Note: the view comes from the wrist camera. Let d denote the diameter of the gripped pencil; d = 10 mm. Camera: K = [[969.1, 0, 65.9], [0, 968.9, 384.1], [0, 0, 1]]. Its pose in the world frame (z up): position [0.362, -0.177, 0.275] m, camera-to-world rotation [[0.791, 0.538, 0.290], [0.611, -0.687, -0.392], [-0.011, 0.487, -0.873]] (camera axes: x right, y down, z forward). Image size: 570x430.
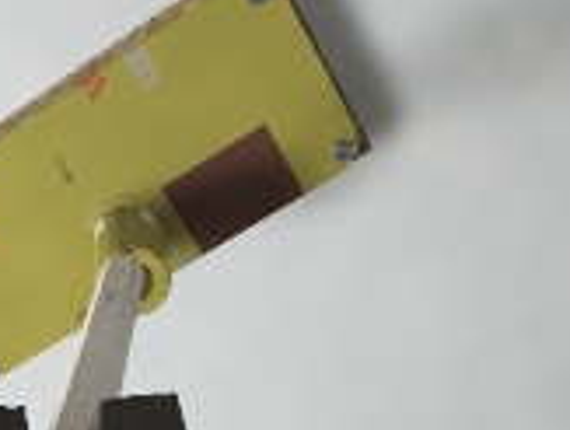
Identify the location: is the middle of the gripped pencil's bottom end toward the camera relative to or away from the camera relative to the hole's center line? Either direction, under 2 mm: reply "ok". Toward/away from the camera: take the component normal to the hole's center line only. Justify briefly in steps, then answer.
Leading end at (129, 247), hole at (133, 283)
Gap along the axis ≈ 6.9 mm
Pushed straight in, it lands at (128, 237)
Its miss has a component of 45.9 px toward the camera
Scale that way ≈ 3.73 px/mm
Offset = 45.9 / 3.73 = 12.3 mm
=> toward
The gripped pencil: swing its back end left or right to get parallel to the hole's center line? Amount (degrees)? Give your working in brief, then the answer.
Leading end at (129, 247)
50 mm back along its center line: (109, 324)
If it were straight, that would be at (141, 340)
The difference has a component of 30.0 px left
At about 5.13 px/mm, that's 30.0 / 5.13 = 5.8 mm
Its back end leans asin(5.8 / 50) = 7° that way, so its leading end points right
=> right, 7 degrees
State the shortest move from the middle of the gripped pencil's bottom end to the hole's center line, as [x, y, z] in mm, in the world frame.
[8.7, -8.7, 0.0]
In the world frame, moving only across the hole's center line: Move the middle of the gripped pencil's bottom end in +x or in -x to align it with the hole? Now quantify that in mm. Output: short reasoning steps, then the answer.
Move right ≈ -0.2 mm, along [0.69, 0.72, 0.00]
Move away from the camera ≈ 12.3 mm, along [0.72, -0.69, 0.00]
x: -0.2 × 0.69 + 12.3 × 0.72 = 8.7 mm
=> +x, 8.7 mm
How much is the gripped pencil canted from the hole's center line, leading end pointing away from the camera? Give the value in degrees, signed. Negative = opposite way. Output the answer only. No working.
5
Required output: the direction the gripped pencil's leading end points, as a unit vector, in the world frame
[0.14, 0.03, -0.99]
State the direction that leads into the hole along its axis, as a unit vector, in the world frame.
[0.00, 0.00, -1.00]
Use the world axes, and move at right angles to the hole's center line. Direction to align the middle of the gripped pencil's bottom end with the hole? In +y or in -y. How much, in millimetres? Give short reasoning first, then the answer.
Move right ≈ -0.2 mm, along [0.69, 0.72, 0.00]
Move away from the camera ≈ 12.3 mm, along [0.72, -0.69, 0.00]
y: -0.2 × 0.72 + 12.3 × -0.69 = -8.6 mm
=> -y, 8.6 mm
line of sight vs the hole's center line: 23 degrees
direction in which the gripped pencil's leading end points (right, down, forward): [0.14, -0.43, 0.89]
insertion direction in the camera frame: [0.01, -0.49, 0.87]
